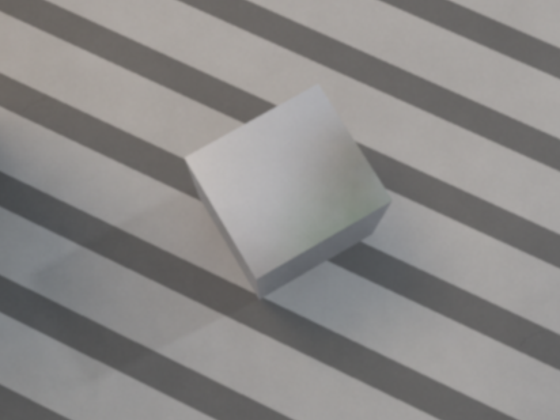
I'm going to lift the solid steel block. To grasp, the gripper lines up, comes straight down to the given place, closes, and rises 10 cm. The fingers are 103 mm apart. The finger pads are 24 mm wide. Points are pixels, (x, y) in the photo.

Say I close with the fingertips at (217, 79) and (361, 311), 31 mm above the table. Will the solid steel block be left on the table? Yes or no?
No
